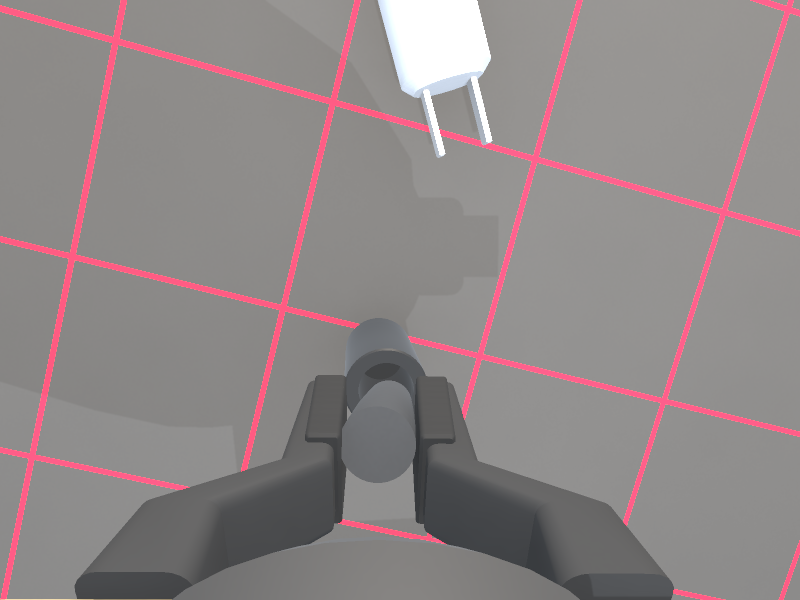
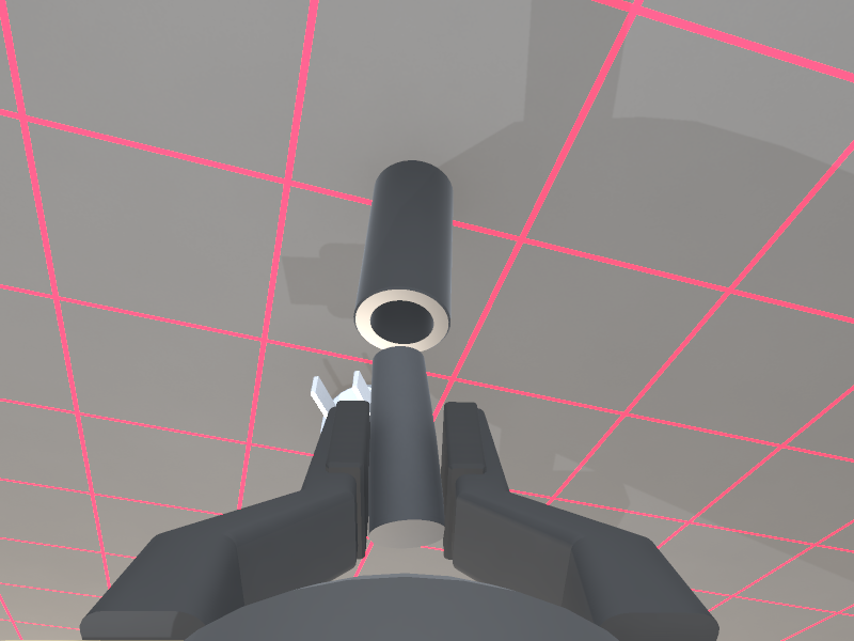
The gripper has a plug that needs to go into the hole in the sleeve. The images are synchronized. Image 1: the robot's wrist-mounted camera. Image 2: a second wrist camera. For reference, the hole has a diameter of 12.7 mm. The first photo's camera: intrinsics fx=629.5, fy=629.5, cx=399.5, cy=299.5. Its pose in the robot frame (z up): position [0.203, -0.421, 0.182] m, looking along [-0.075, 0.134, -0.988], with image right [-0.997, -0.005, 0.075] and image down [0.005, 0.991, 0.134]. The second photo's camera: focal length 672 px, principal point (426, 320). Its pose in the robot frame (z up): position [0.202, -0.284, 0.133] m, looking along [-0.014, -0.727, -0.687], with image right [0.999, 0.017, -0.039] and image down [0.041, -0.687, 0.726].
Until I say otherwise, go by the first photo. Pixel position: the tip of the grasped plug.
(388, 403)
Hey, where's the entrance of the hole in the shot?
(386, 390)
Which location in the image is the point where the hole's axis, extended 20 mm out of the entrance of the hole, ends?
(391, 418)
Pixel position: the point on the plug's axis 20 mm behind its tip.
(382, 425)
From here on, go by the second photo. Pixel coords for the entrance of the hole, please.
(402, 323)
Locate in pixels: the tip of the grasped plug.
(398, 361)
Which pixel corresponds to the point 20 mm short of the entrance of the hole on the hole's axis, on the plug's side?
(394, 405)
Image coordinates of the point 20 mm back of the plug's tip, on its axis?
(403, 458)
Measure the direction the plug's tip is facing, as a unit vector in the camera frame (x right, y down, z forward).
[-0.07, -0.79, 0.61]
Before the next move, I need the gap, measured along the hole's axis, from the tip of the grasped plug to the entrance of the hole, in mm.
9.9
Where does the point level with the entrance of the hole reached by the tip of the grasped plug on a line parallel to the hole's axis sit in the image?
(402, 322)
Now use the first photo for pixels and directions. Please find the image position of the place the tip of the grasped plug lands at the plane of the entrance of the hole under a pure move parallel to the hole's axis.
(386, 390)
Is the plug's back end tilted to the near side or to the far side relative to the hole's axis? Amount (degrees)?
6.7 deg to the near side
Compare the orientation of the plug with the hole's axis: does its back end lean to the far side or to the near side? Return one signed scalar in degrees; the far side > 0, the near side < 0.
-6.7
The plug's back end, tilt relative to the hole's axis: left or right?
Left
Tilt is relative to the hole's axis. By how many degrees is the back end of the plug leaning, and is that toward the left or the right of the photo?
5.3°, toward the left.
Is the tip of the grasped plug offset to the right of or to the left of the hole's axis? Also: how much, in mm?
0.0 mm
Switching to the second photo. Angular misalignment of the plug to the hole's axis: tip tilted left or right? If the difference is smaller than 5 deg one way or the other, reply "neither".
Left
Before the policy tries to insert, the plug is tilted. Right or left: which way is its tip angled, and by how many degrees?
Left, 6.8 degrees
